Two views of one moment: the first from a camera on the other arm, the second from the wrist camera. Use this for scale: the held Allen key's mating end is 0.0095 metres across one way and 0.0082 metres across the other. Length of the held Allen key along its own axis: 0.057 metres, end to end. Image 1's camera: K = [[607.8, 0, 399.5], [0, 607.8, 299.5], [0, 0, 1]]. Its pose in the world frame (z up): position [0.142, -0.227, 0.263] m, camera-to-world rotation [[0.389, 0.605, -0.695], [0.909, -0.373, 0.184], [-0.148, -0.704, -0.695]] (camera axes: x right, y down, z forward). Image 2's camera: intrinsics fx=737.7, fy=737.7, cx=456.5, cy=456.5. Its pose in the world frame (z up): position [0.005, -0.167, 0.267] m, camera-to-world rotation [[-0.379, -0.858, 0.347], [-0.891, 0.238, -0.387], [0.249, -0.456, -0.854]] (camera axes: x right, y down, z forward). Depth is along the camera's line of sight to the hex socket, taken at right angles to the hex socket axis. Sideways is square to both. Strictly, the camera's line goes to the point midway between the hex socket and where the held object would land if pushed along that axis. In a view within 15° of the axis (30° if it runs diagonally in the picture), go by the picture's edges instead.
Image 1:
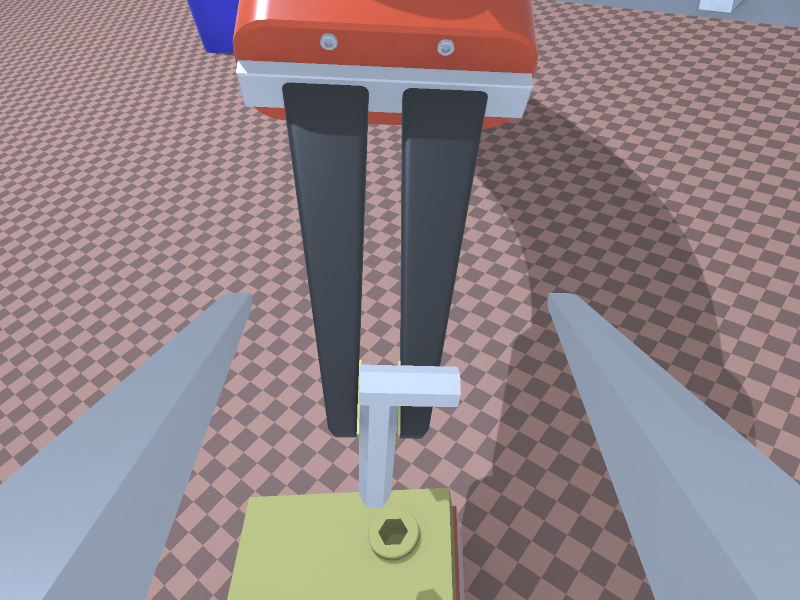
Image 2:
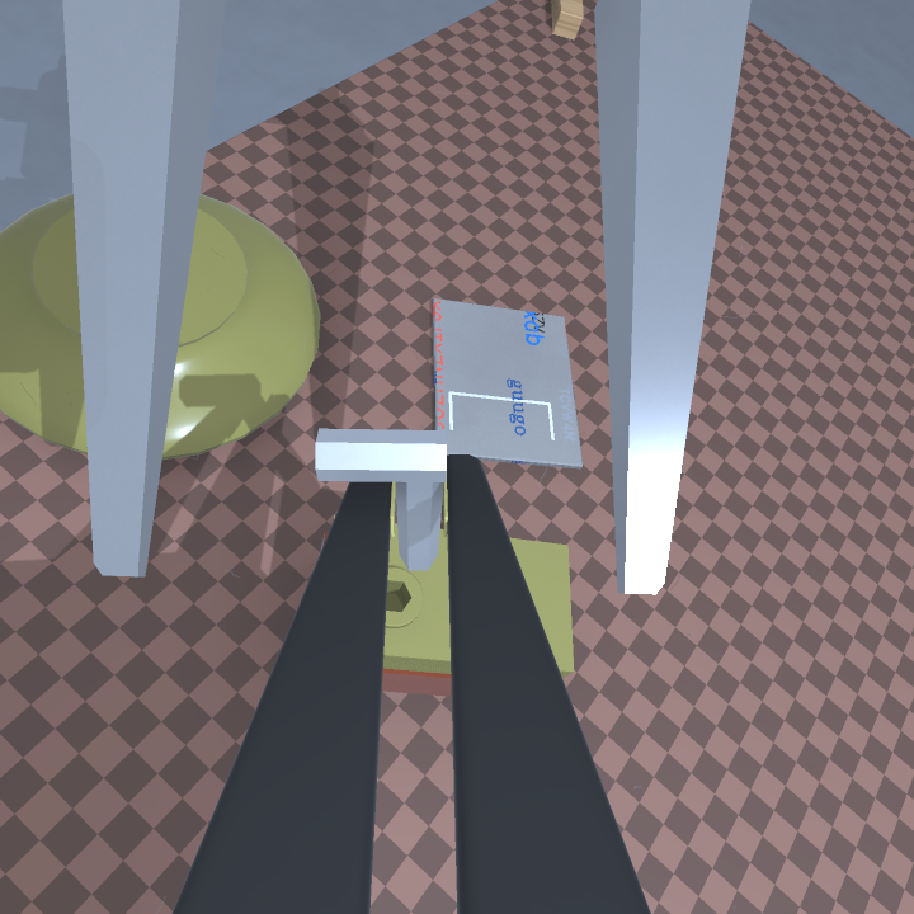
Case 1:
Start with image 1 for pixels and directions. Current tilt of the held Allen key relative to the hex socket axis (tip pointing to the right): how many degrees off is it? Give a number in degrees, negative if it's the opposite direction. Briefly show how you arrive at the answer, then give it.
Tip at (374, 495)
50 mm back along its center line: (379, 390)
If it were straight, that would be at (337, 392)
The difference has a component of 40.8 px to the right
At about 4.28 px/mm, that's 40.8 / 4.28 = 9.5 mm
Its top leans asin(9.5 / 50) = 11° that way, so its tip points to the left
Answer: -11
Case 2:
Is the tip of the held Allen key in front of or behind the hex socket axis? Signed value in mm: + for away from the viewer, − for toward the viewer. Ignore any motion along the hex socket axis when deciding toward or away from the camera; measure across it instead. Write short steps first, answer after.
Image 1: tip at (374, 495), hex socket at (393, 531)
Image 2: tip at (418, 555), hex socket at (394, 595)
Let g be the gap along the axis, d the offset away from image 1's camera, and s the offset to the right in image 1
s ≈ -1.5 mm
In image 1 it looks 11.2 mm out along the axis: 0.44 g + 0.9 d + 0.01 s = 11.2
In image 2 it looks 11.3 mm out along the axis: 0.34 g - 0.64 d - 0.69 s = 11.3
Solving: g = 27.9 mm, d = -1.2 mm
Answer: -1.2
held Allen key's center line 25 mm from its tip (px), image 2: (419, 514)
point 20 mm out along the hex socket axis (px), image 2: (408, 572)
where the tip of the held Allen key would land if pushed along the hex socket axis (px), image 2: (397, 590)
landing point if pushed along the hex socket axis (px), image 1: (390, 536)
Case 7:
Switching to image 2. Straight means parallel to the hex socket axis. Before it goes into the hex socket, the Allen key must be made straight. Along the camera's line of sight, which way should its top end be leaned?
Away from the camera
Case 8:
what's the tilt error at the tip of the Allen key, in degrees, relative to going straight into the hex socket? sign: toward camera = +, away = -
-6°
